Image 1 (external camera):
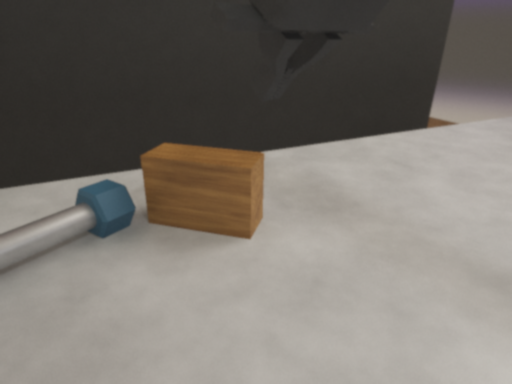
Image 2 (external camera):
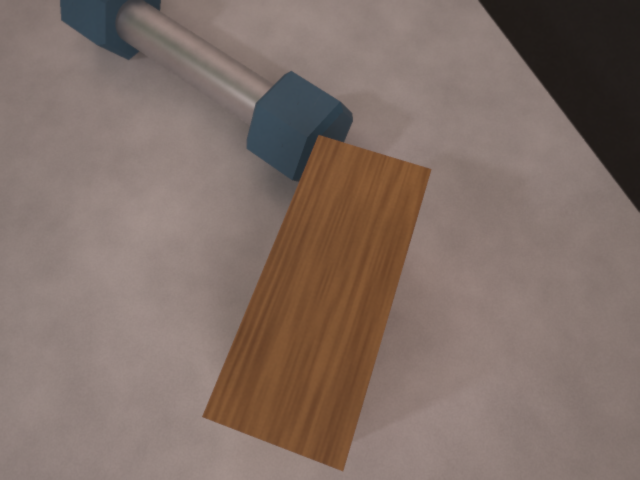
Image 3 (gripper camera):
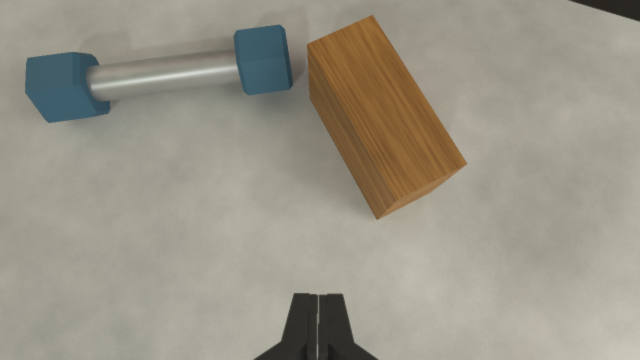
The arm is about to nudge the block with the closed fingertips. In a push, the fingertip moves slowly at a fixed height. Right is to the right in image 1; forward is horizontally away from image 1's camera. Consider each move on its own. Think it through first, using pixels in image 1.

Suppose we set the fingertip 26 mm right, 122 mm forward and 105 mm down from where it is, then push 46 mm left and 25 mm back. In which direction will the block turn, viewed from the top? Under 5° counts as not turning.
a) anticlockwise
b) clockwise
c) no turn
Center of mass: (205, 188)
Path: (284, 180) to (238, 190)
Looking along the push, its line passes 15 mm left of the center of mass.
Pushing on the left turns it clockwise.
Answer: b

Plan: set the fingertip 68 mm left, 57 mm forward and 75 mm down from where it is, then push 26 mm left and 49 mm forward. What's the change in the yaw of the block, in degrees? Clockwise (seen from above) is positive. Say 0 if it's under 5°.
Center of mass: (205, 188)
Path: (177, 175) to (160, 155)
Looking along the push, its line passes 33 mm left of the center of mass.
Pushing on the left turns it clockwise.
Answer: 24

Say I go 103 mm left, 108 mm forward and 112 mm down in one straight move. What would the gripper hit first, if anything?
Path of the gripper's tip: (264, 92) to (154, 190)
Height above the table: 138 mm to 26 mm
After 121 mm, a finger hits the block at (186, 161).
Answer: The block

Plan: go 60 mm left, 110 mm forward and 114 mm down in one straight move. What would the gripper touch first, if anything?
Path of the gripper's tip: (264, 92) to (198, 192)
Height above the table: 138 mm to 24 mm
After 100 mm, a finger hits the block at (226, 165).
Answer: The block
